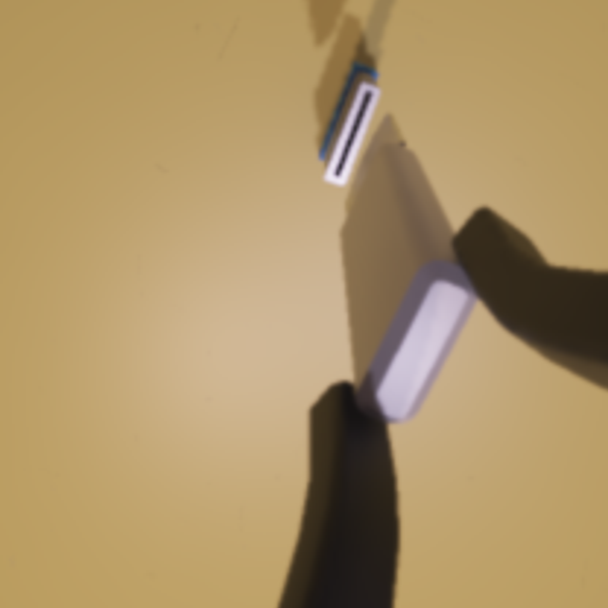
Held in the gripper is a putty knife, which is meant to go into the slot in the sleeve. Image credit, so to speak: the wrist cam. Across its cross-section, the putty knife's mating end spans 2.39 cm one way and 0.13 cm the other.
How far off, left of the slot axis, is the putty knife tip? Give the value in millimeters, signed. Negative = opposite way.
-2.2
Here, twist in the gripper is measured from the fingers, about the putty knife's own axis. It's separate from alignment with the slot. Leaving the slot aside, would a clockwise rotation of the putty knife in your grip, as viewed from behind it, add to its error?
No
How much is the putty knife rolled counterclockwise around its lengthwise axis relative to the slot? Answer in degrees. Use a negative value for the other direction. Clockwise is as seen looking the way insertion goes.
-3
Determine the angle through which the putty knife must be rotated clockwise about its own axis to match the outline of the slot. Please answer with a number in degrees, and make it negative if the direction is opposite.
-3
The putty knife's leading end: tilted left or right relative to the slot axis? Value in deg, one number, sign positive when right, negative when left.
0
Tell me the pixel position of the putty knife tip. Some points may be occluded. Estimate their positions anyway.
(366, 151)
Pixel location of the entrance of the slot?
(352, 134)
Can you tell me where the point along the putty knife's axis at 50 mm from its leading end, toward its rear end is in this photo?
(381, 210)
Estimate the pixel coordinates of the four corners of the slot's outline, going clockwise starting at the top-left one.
(365, 89), (374, 92), (340, 178), (331, 175)
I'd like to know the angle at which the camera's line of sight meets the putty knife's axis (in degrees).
13°
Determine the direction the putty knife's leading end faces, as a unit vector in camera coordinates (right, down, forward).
[-0.05, -0.19, 0.98]
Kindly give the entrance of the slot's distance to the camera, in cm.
24.2 cm
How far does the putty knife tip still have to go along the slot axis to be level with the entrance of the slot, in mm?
Unclear when looking along the axis: probably 4 to 29 mm. A side view would settle it.
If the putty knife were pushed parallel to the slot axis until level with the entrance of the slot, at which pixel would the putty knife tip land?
(360, 132)
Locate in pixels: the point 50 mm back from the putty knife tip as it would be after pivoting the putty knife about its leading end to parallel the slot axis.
(382, 209)
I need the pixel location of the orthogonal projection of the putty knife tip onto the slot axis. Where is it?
(357, 154)
